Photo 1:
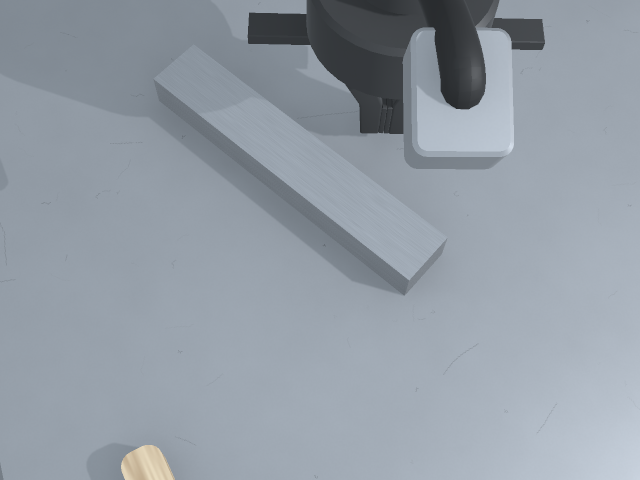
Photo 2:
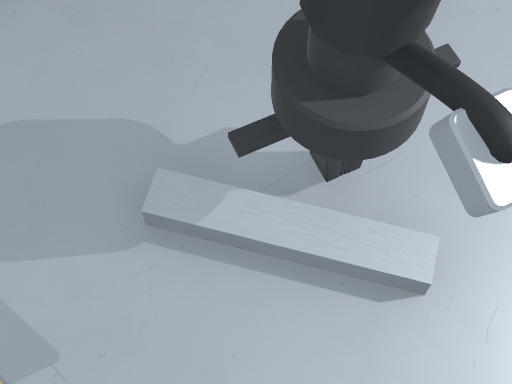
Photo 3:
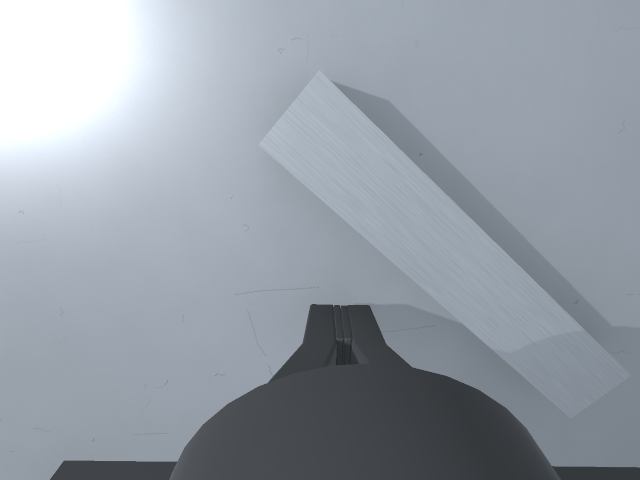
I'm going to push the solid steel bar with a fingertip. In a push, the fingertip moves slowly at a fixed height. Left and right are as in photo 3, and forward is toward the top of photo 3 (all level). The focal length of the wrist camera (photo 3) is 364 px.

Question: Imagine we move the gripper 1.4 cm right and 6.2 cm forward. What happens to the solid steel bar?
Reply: It slides, and turns clockwise by about 20° (seen from above).
